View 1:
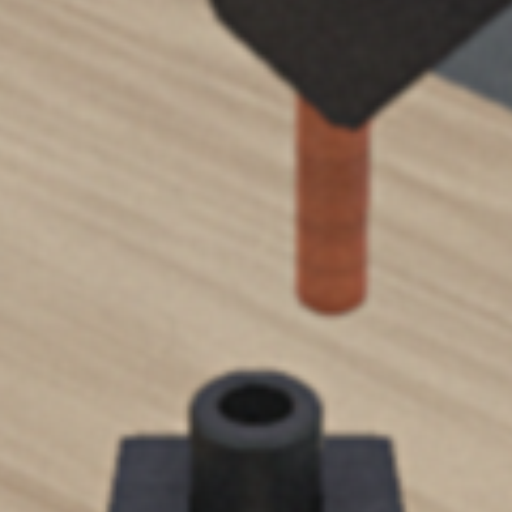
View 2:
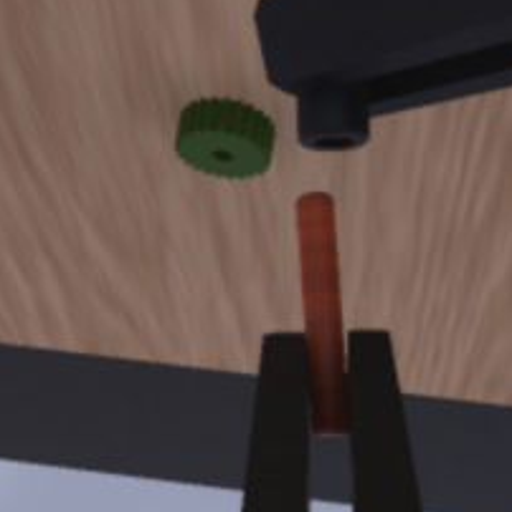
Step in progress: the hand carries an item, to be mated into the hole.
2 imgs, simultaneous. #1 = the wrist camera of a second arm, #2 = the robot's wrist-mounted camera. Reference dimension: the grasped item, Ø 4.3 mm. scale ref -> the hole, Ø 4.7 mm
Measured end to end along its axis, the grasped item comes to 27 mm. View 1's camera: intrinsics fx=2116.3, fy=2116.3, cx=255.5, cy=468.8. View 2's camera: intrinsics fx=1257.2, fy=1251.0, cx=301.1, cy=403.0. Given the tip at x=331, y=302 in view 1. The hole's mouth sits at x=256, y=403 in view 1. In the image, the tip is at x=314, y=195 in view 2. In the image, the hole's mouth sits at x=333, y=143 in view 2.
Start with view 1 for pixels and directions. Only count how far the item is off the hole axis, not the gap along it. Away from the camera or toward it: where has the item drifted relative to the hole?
Away from it

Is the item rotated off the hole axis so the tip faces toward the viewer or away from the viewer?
away

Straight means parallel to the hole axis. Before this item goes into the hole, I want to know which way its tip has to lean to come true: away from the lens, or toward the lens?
Toward the lens
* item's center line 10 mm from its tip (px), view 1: x=333, y=157
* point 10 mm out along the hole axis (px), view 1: x=256, y=263
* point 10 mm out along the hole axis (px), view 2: x=336, y=228
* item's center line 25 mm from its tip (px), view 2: x=330, y=417
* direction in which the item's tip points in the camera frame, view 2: [-0.07, -1.00, 0.07]
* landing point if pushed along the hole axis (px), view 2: x=312, y=134
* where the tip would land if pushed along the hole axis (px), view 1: x=329, y=396

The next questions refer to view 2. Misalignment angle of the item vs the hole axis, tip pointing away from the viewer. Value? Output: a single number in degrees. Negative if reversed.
0.3
